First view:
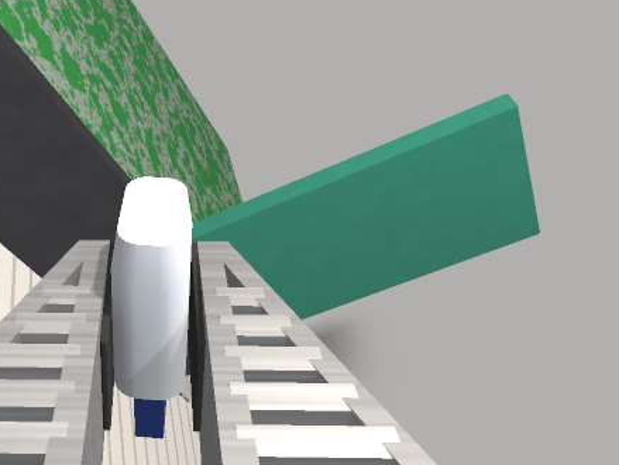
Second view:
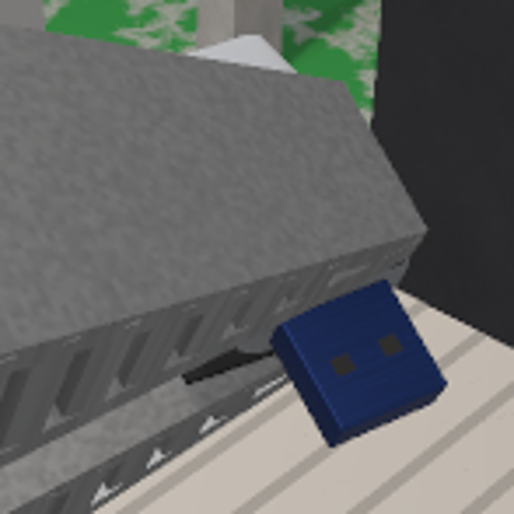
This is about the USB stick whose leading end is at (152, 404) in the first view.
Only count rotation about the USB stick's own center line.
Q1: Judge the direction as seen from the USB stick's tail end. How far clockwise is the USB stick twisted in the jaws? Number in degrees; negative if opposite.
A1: +5
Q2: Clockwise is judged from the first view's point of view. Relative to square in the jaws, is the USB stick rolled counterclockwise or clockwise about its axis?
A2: Clockwise
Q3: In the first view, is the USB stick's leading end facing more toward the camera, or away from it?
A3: Away
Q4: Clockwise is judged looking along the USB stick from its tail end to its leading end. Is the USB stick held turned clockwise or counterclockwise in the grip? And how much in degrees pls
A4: 5 degrees clockwise
